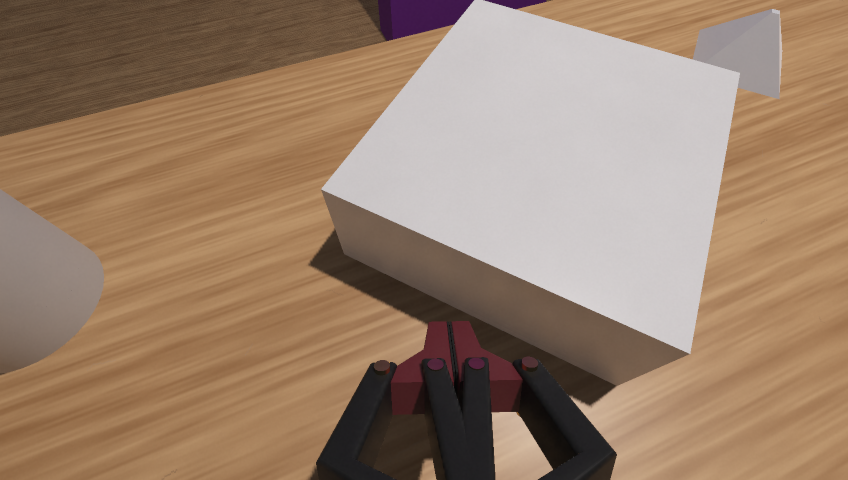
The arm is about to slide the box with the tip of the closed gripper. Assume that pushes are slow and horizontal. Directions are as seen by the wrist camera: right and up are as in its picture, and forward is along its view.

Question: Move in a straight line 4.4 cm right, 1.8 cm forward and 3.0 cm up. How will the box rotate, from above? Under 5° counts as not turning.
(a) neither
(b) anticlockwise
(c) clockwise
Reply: b

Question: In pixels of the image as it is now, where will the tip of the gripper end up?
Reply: (559, 247)

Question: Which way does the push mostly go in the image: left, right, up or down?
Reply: right

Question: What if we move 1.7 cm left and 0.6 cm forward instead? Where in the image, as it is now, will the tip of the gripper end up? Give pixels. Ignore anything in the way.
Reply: (401, 331)

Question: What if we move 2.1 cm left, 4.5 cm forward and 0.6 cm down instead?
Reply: (397, 326)

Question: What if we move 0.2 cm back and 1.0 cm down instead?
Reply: (449, 366)

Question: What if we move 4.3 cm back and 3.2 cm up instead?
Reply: (459, 246)

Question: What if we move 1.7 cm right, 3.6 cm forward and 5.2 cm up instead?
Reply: (483, 197)

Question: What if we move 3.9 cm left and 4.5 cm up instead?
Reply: (335, 204)

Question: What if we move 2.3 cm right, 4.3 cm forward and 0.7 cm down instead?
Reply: (494, 328)
